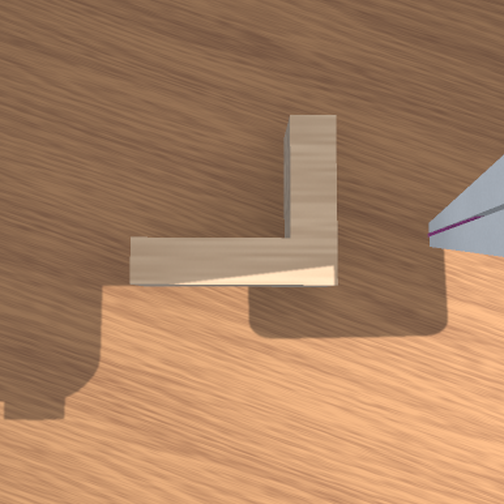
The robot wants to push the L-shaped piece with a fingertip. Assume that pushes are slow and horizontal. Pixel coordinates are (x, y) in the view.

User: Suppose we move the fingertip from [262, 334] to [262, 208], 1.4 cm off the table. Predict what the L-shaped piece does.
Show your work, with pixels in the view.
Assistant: In the view, it goes mostly up.
The center of mass is at [262, 233].
The push's line passes through the center of mass.
Pushing up, through the center of mass, slides it with almost no turn.
Answer: It slides along with almost no turn.
